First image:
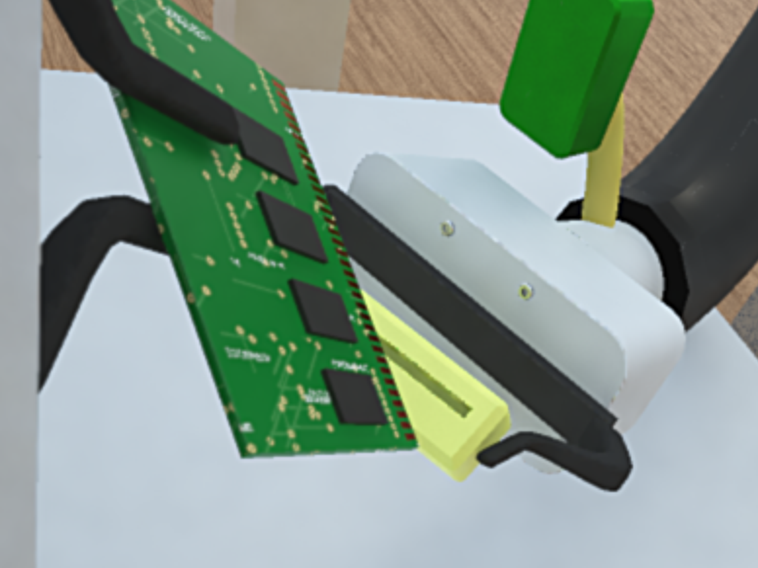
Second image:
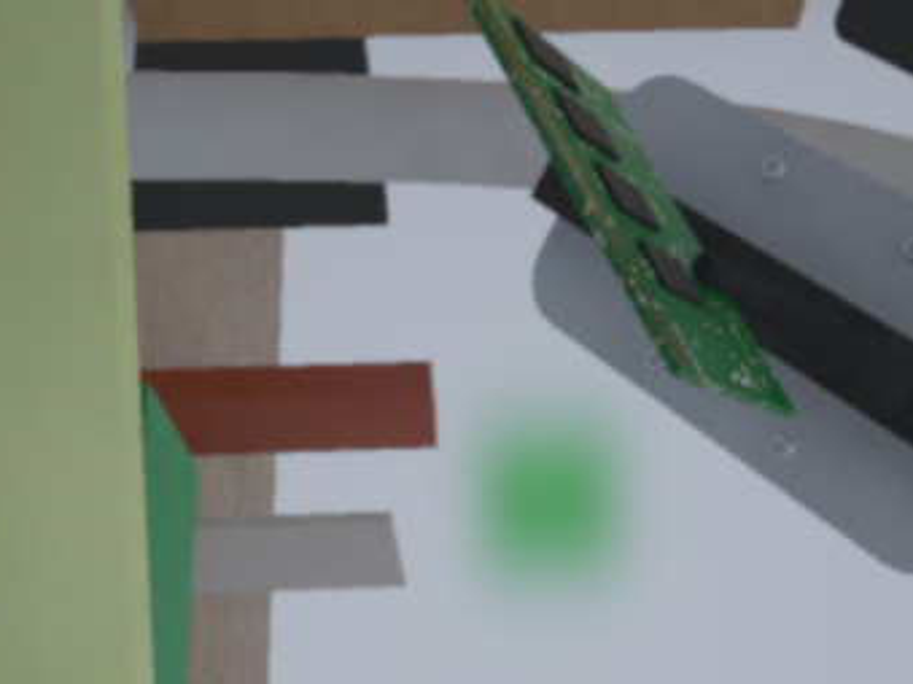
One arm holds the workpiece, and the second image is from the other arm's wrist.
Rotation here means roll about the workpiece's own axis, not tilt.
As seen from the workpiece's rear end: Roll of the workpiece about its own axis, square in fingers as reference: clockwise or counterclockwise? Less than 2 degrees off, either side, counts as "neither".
counterclockwise

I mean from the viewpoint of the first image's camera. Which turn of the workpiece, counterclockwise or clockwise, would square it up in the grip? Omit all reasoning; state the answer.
clockwise

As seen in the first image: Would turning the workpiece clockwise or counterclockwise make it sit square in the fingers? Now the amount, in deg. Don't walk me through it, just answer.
clockwise, 23 degrees

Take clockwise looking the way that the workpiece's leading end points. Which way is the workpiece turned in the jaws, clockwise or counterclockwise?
counterclockwise
